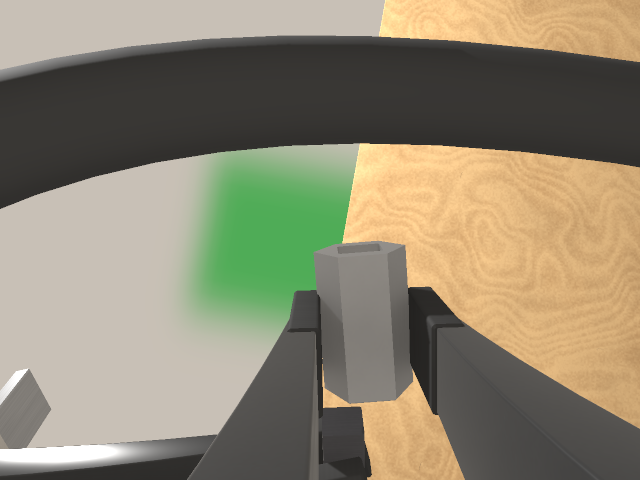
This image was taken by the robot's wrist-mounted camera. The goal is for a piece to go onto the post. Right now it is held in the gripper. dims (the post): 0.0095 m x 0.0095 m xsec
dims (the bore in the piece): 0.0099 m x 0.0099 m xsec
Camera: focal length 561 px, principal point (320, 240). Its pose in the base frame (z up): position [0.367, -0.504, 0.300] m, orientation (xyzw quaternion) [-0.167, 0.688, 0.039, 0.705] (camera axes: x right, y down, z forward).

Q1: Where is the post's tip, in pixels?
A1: (342, 420)
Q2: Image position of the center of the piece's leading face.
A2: (369, 385)
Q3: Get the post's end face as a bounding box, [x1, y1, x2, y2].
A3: [321, 406, 364, 436]
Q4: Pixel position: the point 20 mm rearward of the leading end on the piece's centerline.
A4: (363, 303)
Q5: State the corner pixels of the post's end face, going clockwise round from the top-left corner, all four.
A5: (321, 407), (361, 406), (364, 434), (322, 436)
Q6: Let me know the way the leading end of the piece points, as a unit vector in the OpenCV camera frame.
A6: [0.08, 0.99, 0.15]
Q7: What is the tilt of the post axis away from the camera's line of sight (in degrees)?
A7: 49
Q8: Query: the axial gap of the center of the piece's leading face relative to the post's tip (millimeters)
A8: 5.5
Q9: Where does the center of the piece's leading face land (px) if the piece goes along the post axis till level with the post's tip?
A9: (369, 404)
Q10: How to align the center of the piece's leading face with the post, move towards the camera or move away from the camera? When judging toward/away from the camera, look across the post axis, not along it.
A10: Towards
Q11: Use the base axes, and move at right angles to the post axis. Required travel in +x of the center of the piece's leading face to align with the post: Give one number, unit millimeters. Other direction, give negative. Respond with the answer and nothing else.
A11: -5.5
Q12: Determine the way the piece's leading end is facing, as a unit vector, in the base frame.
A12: [-0.13, 0.96, -0.26]
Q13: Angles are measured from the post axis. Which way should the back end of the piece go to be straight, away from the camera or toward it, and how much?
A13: Toward the camera, 14 degrees.
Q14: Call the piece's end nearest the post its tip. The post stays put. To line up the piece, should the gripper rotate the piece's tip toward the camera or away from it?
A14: Rotate the tip 14° away from the camera.
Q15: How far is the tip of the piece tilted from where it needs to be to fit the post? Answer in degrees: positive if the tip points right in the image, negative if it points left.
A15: +3°
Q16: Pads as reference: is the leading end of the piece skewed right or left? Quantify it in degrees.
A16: 3° right
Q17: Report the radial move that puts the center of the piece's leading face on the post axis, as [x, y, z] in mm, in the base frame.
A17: [-5.5, 1.9, 6.1]
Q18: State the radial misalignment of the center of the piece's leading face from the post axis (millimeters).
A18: 8.4
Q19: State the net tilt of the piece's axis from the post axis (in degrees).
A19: 14
